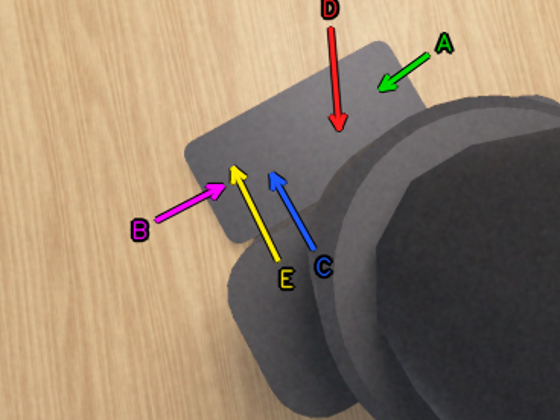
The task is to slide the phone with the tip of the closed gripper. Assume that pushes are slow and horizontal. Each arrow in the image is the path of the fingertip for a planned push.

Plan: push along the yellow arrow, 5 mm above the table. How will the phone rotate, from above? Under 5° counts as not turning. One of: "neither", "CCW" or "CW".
CW
